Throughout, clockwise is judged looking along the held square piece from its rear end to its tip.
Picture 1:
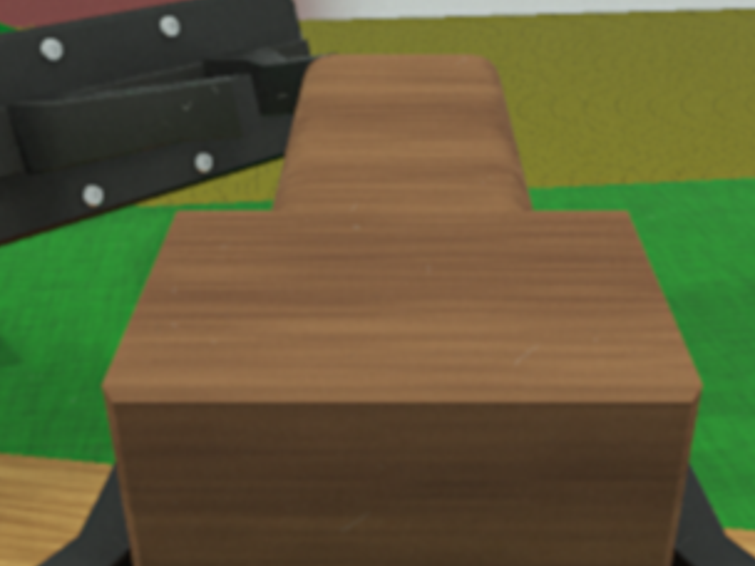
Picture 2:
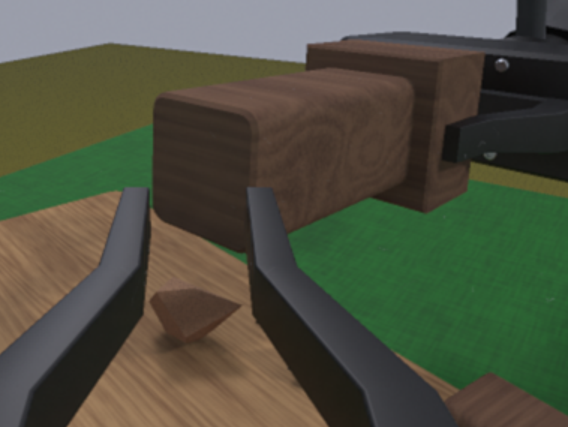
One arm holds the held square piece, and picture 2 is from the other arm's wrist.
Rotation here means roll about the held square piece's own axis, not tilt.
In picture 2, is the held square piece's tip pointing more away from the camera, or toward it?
toward
